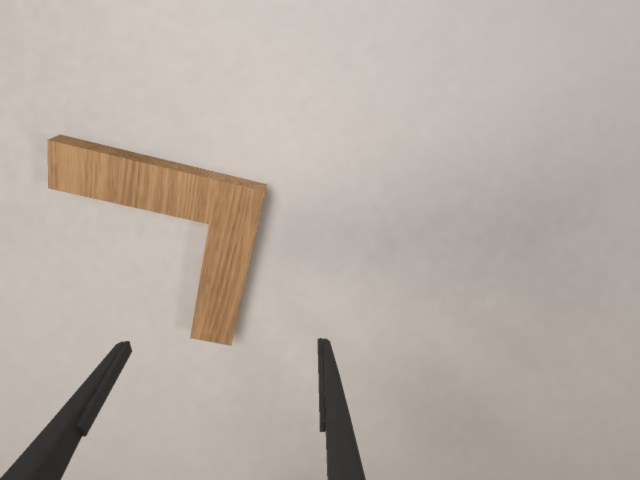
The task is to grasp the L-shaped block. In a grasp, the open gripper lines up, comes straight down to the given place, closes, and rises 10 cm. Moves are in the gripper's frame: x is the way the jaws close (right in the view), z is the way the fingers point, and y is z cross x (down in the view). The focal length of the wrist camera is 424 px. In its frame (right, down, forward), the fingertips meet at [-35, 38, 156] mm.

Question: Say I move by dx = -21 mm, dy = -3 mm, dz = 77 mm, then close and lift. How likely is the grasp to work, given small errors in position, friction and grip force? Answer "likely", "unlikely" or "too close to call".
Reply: unlikely
